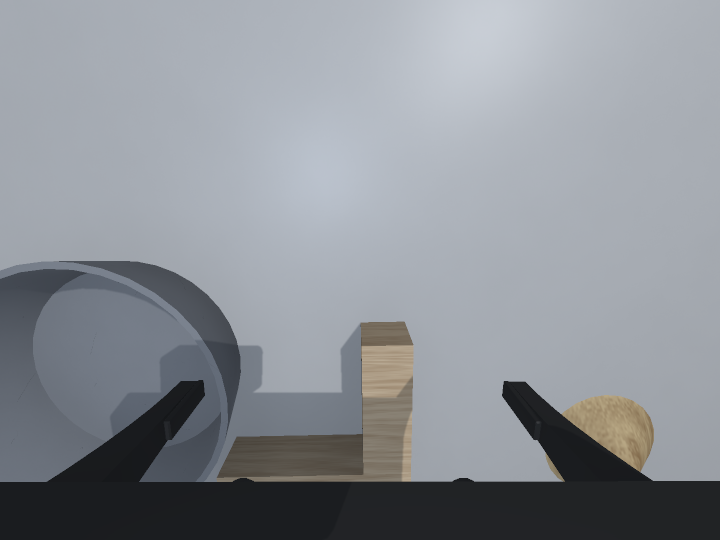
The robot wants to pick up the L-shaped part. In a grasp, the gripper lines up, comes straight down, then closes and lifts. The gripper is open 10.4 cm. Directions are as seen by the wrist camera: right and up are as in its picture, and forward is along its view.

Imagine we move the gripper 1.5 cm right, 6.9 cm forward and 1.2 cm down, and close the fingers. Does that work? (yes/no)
yes
